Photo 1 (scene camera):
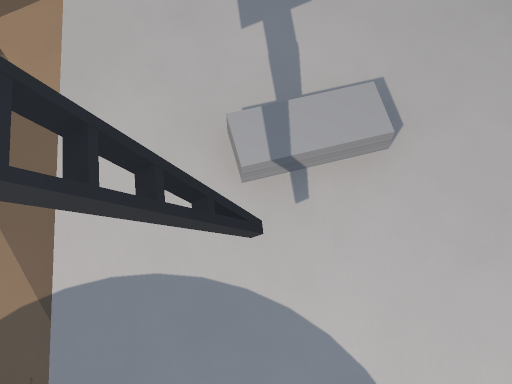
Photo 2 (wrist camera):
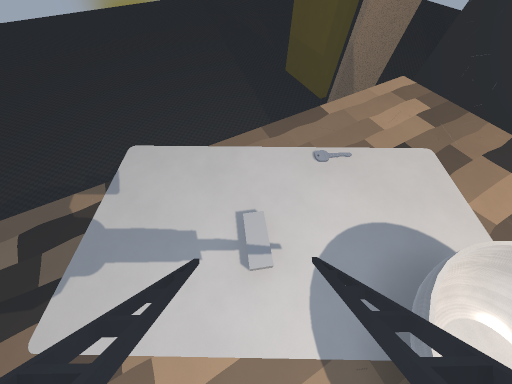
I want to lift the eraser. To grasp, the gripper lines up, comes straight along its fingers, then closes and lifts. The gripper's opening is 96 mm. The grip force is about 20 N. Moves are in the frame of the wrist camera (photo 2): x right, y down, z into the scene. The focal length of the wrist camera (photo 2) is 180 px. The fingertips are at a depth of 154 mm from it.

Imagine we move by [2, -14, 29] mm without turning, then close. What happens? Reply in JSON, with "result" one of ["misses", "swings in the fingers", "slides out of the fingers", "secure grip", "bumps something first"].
{"result": "misses"}

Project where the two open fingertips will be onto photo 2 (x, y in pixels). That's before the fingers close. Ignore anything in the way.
[210, 236] and [305, 235]
